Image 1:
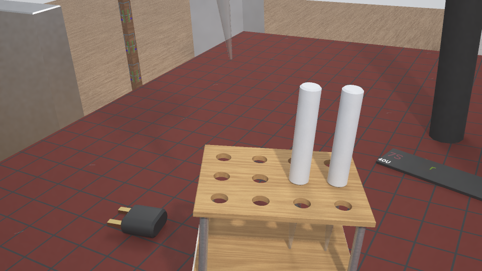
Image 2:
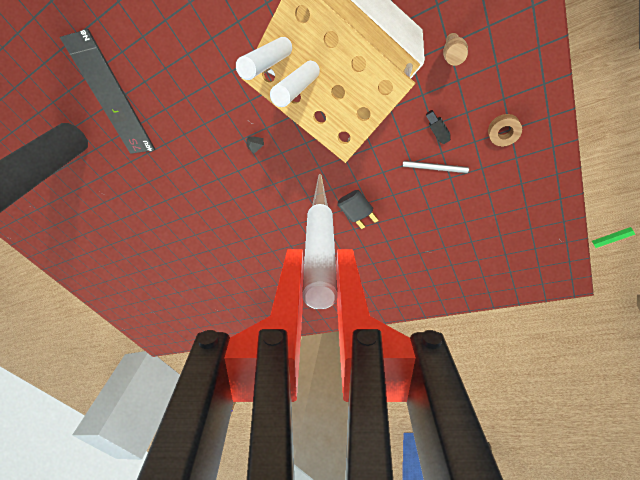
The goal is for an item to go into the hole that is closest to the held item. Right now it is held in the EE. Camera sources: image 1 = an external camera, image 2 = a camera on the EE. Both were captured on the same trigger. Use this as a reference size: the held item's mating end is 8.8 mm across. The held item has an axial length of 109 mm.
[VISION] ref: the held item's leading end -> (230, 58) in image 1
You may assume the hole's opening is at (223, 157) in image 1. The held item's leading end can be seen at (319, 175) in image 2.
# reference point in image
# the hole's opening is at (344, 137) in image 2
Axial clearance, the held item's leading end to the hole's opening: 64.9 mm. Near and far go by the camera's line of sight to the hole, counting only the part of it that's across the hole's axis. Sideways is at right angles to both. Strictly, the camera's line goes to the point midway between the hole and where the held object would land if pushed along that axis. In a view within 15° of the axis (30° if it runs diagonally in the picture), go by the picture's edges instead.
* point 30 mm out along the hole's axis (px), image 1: (225, 113)
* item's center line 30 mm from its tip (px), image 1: (224, 9)
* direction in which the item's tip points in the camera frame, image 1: [0.10, 0.73, 0.67]
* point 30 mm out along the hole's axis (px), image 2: (333, 155)
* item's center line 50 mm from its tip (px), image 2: (319, 214)
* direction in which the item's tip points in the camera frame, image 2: [0.00, -0.51, 0.86]
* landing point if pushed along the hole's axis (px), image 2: (344, 133)
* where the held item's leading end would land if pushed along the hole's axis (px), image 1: (225, 159)

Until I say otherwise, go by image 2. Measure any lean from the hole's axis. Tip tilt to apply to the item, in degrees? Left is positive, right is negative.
-10.6°

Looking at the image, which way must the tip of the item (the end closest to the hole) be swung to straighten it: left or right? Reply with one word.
right

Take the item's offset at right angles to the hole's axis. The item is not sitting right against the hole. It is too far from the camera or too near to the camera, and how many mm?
Too near to the camera, by 3.2 mm.

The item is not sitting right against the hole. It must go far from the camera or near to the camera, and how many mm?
Far from the camera, by 3.2 mm.

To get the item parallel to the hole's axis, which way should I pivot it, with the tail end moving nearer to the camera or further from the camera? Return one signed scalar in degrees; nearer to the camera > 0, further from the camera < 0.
-14.2

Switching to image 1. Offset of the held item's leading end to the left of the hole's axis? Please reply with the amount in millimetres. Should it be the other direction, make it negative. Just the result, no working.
-1.4

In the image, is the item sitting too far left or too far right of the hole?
Right
